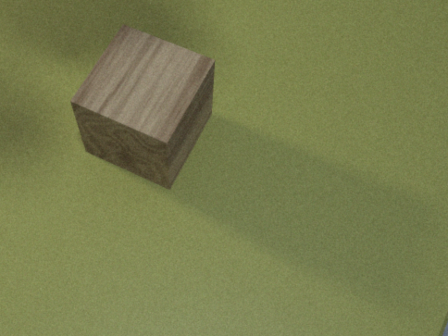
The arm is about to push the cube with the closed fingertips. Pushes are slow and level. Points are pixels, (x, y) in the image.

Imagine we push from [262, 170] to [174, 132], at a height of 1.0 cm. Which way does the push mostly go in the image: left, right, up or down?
left

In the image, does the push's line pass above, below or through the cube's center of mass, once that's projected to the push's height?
Through it

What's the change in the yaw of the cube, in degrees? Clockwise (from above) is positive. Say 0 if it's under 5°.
0
